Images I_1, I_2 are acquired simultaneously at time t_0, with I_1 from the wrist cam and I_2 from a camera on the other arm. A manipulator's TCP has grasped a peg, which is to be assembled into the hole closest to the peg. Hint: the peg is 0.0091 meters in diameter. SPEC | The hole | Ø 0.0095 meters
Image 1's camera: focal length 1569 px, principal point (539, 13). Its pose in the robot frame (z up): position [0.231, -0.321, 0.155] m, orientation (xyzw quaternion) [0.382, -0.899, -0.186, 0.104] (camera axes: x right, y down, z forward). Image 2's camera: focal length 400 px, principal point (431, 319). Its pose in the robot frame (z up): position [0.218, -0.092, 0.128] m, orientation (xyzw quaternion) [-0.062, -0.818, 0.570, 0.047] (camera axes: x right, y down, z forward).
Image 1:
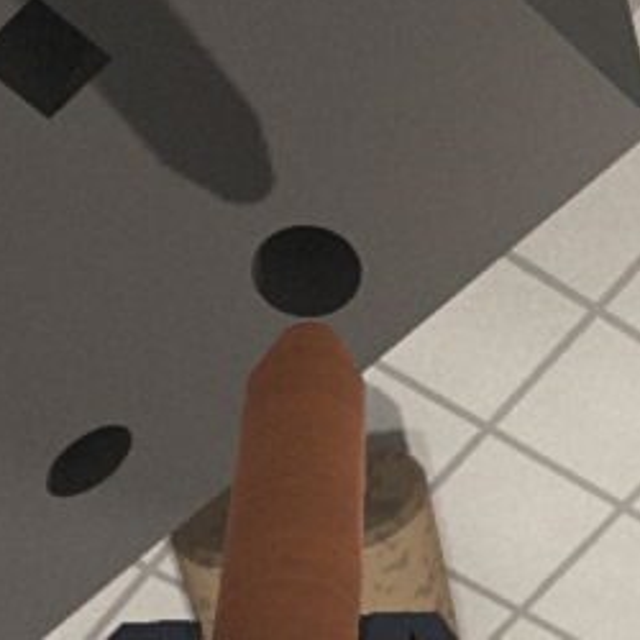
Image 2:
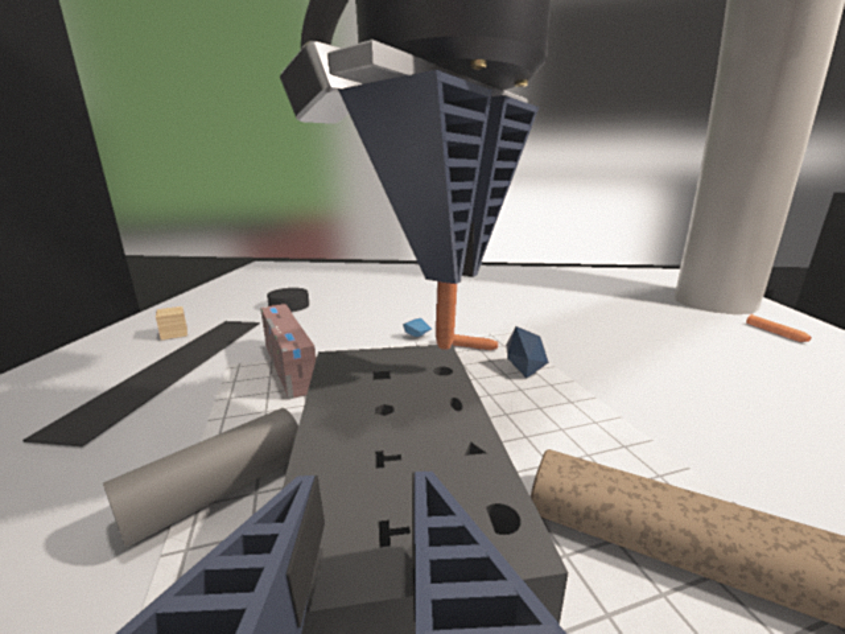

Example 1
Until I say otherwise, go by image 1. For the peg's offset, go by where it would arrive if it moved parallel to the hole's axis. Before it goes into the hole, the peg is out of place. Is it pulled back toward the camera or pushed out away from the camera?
Pulled back
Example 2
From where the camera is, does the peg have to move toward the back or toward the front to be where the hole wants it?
back
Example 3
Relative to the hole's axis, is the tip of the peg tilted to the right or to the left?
Left
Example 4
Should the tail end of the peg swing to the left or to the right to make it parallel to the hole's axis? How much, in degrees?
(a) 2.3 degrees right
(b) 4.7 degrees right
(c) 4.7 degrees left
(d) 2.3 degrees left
d
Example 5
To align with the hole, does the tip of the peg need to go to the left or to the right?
Left
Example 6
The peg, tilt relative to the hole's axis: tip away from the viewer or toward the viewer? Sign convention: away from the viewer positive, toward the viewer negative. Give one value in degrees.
0.0
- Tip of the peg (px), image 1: (309, 349)
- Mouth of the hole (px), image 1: (306, 272)
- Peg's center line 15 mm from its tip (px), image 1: (299, 480)
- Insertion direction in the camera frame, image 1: [-0.05, -0.41, 0.91]
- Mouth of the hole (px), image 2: (443, 371)
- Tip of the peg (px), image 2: (444, 347)
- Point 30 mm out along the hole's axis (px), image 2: (444, 310)
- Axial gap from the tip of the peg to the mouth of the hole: 11.8 mm
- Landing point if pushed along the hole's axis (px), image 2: (443, 369)
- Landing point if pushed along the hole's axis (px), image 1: (321, 266)
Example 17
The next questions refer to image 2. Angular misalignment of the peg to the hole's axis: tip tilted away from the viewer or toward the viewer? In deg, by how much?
Toward, 1.7 degrees
